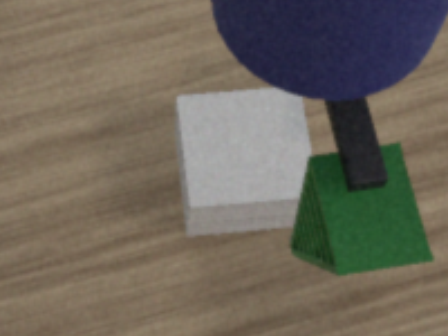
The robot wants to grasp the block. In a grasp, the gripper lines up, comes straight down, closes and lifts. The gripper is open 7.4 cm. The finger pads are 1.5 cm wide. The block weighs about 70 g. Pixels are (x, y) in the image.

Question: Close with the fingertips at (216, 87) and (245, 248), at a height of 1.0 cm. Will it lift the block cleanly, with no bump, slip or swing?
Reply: Yes.
